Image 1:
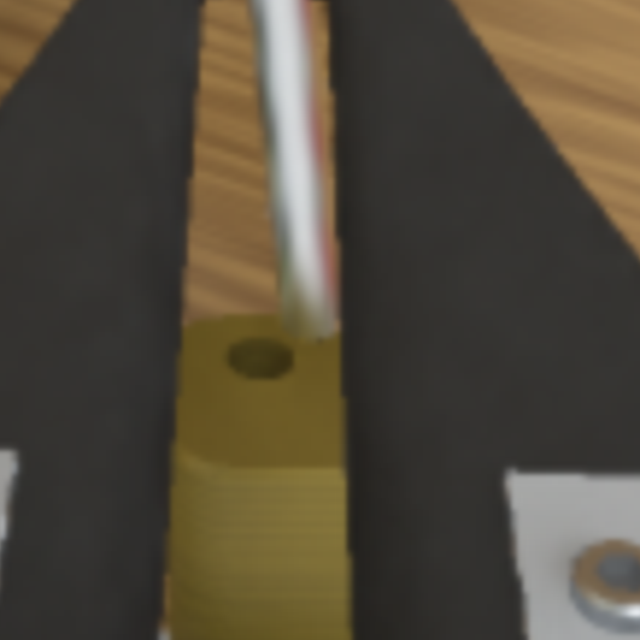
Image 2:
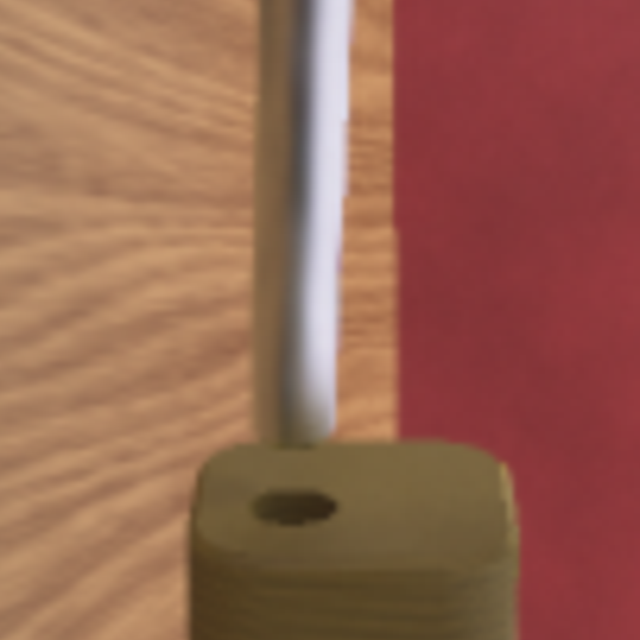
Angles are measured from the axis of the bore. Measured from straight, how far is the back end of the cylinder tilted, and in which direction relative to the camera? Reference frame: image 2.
6°, toward the camera
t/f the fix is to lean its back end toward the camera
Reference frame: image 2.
false
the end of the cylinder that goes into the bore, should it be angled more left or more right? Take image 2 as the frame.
right
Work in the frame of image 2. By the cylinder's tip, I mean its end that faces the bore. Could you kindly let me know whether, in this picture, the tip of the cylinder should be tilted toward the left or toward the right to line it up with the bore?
The tip should be tilted toward the right.
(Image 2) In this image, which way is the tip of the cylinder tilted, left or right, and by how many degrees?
Left, 2 degrees
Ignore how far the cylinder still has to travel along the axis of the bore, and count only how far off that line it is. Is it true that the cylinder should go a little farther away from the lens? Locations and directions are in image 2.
No
